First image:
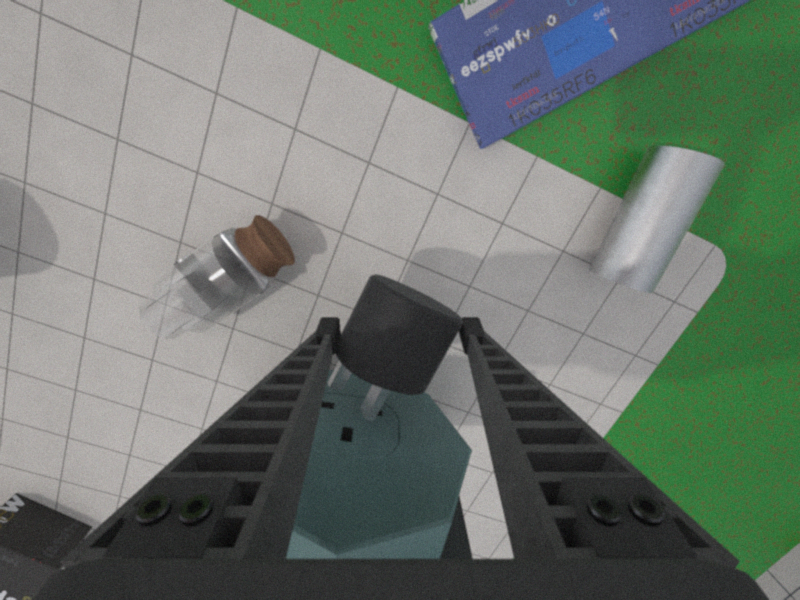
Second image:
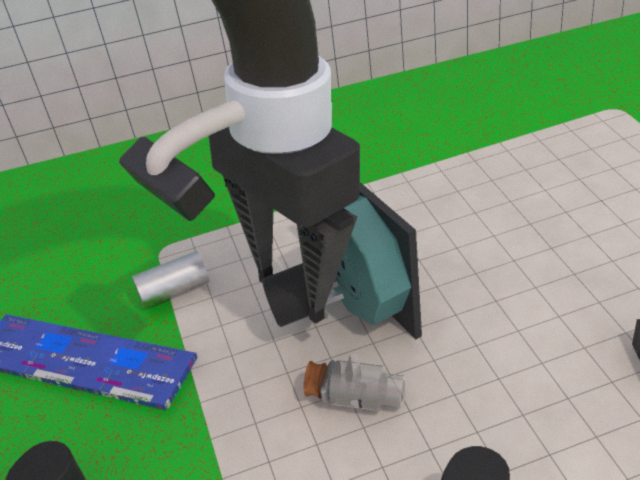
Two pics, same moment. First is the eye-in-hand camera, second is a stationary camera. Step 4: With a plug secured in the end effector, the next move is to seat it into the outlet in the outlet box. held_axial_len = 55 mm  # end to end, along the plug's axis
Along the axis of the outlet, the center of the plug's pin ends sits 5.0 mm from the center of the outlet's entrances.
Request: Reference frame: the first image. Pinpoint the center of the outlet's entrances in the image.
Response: (348,422)
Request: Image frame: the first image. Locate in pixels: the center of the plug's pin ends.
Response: (361,405)
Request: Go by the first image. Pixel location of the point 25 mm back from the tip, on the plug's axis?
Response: (386,356)
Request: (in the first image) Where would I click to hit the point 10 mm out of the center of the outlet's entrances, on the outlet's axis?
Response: (352,402)
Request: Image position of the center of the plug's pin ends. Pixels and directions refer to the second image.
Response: (336,277)
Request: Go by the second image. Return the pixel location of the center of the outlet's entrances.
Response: (344,271)
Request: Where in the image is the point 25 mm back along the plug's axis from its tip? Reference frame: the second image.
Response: (306,289)
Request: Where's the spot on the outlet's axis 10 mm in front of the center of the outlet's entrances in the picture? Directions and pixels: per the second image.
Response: (332,277)
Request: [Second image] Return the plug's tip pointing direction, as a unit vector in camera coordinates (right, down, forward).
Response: [0.93, -0.36, 0.02]
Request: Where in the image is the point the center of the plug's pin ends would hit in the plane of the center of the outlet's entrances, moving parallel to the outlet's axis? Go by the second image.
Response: (341,274)
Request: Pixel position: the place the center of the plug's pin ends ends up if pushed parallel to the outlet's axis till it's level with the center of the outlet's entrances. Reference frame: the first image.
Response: (359,414)
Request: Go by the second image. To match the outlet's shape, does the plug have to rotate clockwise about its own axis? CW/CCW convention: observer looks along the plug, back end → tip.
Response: Yes
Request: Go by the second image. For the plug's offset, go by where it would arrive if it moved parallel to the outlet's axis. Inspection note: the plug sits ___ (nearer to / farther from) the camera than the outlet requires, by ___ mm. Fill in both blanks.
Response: Farther from, 7.4 mm
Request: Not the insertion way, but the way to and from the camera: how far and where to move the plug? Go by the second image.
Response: 7.4 mm closer to the camera
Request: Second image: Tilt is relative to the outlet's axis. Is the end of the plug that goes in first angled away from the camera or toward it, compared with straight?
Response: toward
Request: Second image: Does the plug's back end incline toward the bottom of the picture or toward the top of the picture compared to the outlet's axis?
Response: Up
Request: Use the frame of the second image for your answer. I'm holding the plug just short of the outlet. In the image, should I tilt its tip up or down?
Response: Up
